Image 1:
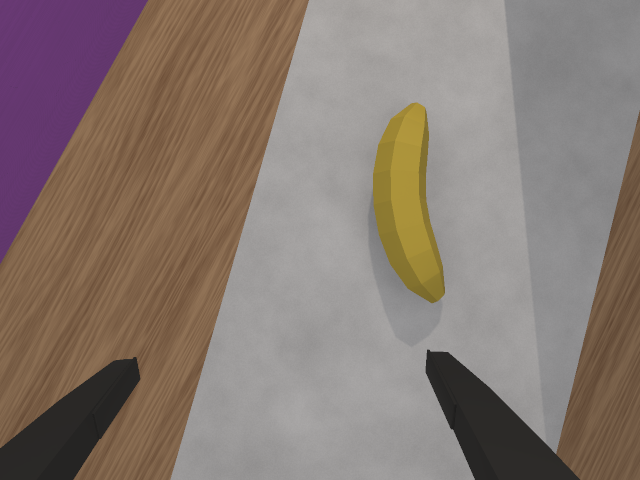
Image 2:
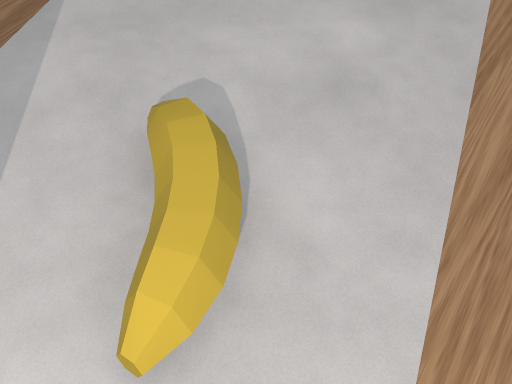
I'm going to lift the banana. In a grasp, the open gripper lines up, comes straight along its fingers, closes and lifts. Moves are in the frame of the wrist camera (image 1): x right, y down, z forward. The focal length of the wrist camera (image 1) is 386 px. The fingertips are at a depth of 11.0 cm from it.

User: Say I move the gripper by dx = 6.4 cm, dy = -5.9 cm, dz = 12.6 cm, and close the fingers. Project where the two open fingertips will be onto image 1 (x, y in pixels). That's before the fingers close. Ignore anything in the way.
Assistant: (340, 202) and (473, 199)

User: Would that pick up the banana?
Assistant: Yes
